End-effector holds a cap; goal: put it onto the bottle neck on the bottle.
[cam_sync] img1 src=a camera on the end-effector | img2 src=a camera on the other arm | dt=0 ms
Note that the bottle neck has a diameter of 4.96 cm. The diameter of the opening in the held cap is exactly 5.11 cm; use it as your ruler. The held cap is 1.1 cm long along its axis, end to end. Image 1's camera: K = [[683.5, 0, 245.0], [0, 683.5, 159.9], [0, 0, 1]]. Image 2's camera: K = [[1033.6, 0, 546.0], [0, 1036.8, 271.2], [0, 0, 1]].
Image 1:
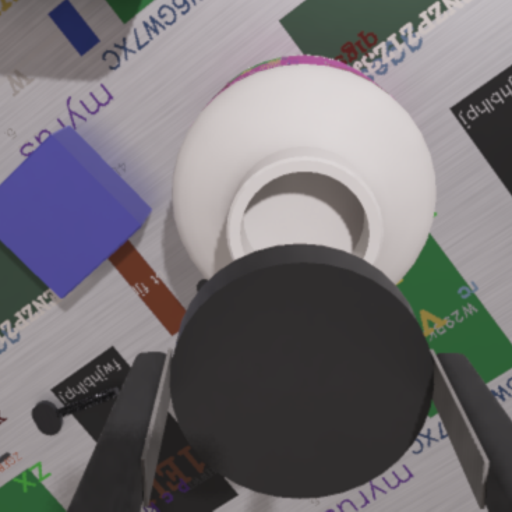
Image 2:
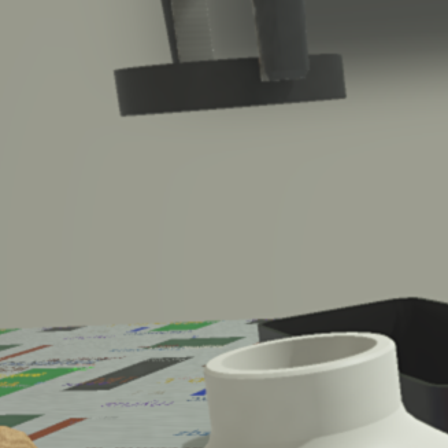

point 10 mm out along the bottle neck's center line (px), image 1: (305, 244)
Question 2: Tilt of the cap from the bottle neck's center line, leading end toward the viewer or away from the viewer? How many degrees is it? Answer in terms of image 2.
away, 3.1°
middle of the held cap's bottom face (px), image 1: (298, 358)
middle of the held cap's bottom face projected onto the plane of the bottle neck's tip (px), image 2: (268, 356)
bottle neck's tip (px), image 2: (300, 351)
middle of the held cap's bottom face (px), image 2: (236, 107)
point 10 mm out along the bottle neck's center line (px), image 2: (295, 314)
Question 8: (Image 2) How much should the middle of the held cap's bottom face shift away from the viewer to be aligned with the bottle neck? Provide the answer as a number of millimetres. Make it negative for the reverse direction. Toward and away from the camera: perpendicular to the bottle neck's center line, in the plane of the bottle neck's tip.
0
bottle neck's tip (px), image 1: (304, 234)
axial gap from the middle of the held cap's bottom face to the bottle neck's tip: 65 mm
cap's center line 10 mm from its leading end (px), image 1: (301, 383)
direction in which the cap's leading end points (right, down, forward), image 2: [0.08, 0.98, 0.18]
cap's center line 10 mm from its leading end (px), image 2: (231, 67)
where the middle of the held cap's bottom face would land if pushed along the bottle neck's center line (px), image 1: (295, 257)
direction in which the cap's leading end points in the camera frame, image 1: [0.01, -0.24, 0.97]
